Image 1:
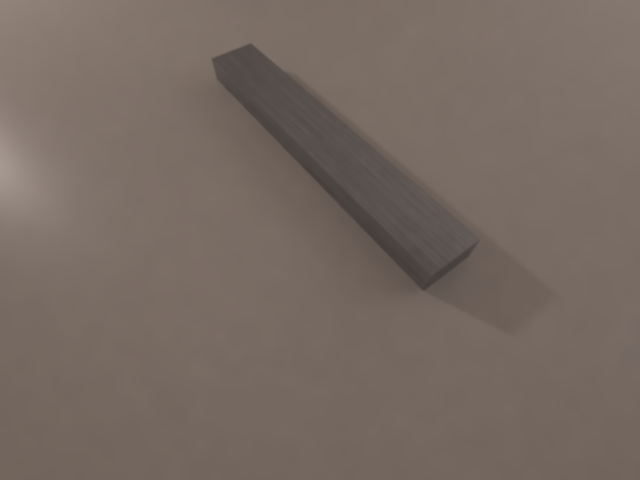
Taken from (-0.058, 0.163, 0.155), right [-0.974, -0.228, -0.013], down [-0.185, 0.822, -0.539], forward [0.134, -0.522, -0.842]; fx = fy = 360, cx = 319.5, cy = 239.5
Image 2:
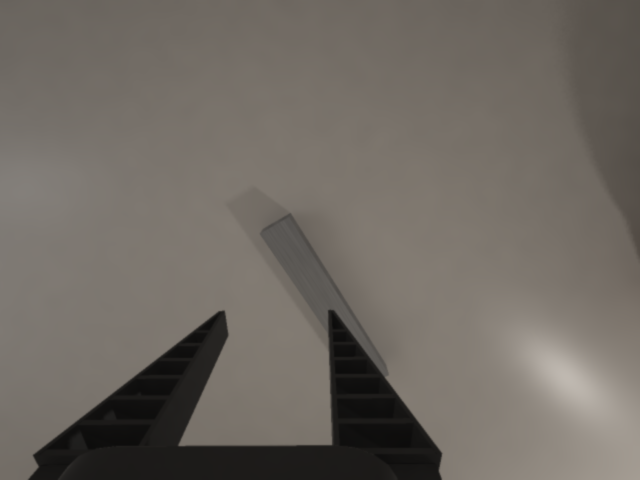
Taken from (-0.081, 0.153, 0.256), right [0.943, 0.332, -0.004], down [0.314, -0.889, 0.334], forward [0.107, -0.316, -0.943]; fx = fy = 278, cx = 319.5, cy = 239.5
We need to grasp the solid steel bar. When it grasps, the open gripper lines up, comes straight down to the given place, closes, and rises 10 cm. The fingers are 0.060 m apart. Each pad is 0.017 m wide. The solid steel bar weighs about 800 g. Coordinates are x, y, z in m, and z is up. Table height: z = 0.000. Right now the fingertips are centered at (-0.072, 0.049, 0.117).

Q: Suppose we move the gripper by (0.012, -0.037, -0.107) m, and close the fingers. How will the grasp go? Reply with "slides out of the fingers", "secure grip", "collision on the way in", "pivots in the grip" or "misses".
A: collision on the way in
